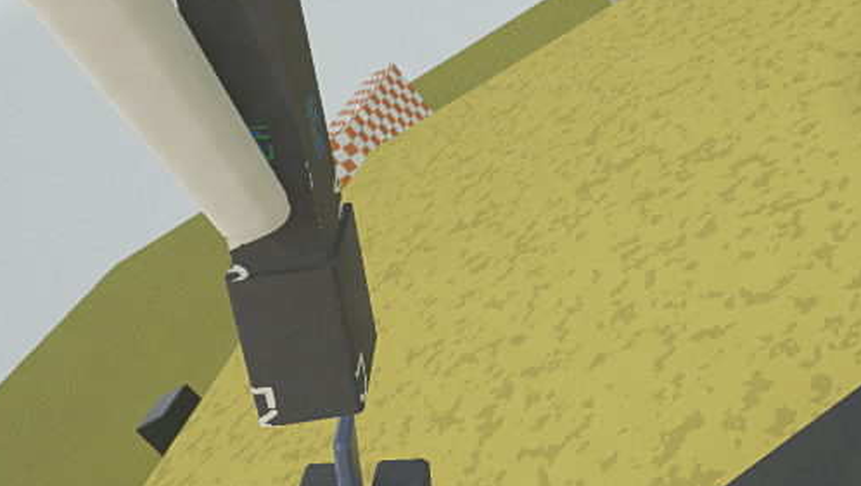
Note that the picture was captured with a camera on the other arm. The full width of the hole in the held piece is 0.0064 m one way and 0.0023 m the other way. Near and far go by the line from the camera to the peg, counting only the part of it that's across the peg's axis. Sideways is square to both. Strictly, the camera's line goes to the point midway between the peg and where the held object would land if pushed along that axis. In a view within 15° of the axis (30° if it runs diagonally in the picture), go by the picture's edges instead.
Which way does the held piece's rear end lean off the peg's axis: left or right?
Left
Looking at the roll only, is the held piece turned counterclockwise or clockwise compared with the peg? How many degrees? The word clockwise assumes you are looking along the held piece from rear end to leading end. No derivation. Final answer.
0.0°
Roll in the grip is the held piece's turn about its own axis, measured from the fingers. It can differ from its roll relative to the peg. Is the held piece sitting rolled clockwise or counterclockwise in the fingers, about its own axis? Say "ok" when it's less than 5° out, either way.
ok
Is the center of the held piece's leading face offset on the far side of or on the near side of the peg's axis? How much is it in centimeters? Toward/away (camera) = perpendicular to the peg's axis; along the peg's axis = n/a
Near side, 0.04 cm
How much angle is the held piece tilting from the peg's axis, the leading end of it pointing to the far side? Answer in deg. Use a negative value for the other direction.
-3.3
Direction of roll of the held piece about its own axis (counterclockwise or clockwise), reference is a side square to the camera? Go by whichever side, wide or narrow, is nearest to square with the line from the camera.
Clockwise
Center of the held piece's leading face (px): [322, 379]
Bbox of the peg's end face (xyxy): [337, 413, 349, 443]
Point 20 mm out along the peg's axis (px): [322, 278]
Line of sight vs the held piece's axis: 56.6°
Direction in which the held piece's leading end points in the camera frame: [0.06, 0.93, 0.35]
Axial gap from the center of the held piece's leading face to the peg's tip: 0.75 cm
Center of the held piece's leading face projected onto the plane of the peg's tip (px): [330, 433]
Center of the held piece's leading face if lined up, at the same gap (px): [335, 374]
